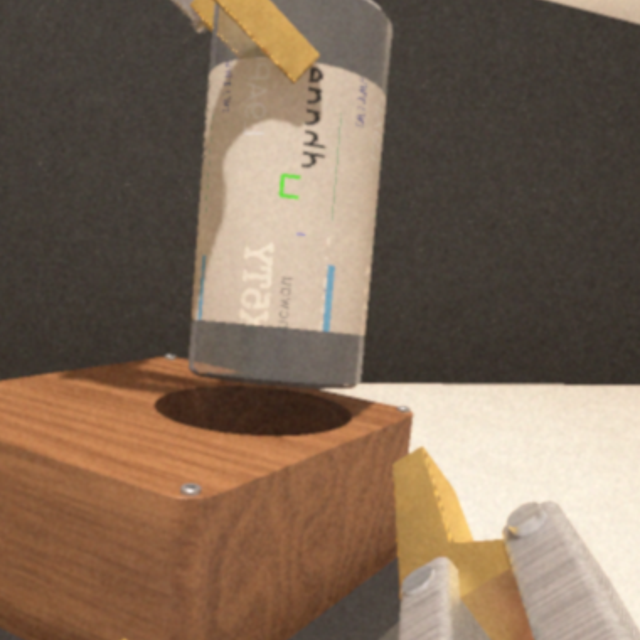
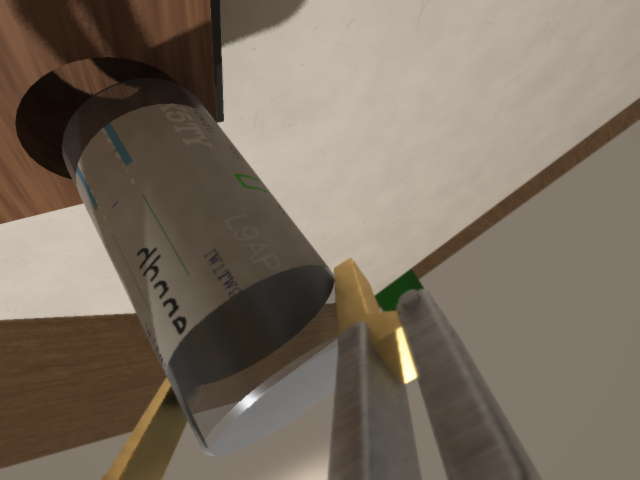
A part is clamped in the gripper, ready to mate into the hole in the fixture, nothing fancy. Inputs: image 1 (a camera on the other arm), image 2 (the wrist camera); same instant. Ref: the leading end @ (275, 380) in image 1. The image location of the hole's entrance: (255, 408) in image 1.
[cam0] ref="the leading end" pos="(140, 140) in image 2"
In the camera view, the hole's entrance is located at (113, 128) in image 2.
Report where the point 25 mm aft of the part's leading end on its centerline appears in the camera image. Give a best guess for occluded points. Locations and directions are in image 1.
(280, 315)
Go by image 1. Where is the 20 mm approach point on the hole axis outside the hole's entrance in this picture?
(258, 356)
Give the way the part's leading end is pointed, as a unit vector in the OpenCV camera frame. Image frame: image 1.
[-0.09, 0.99, 0.08]
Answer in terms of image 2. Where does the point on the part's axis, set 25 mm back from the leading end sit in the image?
(162, 175)
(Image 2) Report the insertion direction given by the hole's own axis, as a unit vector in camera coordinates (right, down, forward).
[-0.44, -0.79, 0.43]
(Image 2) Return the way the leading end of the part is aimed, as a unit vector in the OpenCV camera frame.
[-0.56, -0.70, 0.44]
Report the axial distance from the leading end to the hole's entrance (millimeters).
9.7
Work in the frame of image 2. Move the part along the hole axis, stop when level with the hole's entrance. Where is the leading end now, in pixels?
(135, 126)
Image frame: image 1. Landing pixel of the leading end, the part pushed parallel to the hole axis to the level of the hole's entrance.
(273, 404)
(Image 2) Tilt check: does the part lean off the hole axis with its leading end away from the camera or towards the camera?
Away
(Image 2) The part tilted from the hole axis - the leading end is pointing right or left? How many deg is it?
8° left
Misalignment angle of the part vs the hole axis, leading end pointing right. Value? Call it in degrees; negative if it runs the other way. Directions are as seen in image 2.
-8
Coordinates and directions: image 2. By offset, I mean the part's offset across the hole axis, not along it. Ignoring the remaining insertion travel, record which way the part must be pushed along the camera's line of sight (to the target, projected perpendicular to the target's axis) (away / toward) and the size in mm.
Toward, 1.8 mm
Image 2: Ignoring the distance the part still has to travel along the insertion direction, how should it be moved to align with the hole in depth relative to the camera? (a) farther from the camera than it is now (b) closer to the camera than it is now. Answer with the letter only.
b
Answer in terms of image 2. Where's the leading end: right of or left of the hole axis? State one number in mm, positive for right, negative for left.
+9.5
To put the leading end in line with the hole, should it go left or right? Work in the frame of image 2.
Left
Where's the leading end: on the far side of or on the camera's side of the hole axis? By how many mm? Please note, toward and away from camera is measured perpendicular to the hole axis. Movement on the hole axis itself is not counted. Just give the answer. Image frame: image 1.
7.0 mm to the far side
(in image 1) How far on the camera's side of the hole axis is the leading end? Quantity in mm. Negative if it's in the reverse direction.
-7.0
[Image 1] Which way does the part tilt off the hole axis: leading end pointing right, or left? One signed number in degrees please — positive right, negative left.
-1
